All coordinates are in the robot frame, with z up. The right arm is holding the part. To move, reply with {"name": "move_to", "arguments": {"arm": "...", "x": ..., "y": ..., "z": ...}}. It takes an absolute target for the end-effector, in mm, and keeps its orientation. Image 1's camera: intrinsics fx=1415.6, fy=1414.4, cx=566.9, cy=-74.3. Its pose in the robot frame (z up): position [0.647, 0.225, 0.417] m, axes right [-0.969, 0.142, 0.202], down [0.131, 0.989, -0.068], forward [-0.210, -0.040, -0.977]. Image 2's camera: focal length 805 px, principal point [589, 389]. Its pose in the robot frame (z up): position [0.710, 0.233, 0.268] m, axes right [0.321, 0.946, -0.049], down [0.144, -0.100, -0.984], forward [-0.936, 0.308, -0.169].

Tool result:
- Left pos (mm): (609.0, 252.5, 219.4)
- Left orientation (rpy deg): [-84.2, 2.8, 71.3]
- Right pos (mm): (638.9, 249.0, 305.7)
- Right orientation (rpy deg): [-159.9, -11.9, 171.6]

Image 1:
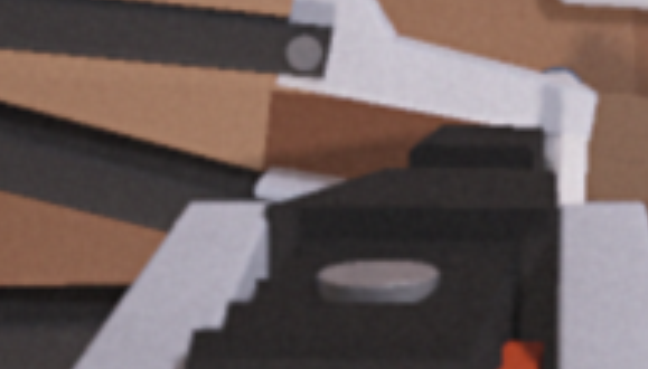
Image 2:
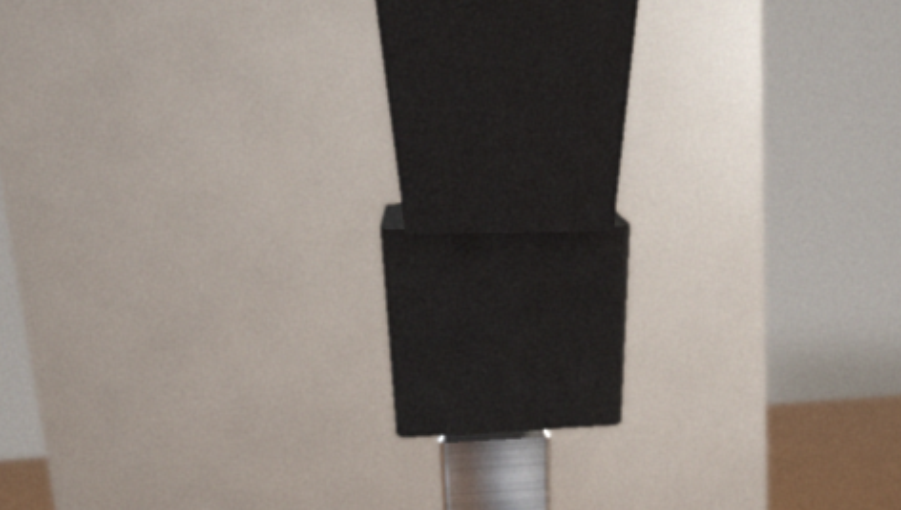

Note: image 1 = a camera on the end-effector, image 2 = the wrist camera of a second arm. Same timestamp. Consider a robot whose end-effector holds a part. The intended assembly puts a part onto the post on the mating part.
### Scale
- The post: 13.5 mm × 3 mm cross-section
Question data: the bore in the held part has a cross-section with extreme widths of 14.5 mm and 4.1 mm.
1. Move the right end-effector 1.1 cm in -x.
{"name": "move_to", "arguments": {"arm": "right", "x": 627.9, "y": 249.0, "z": 305.7}}
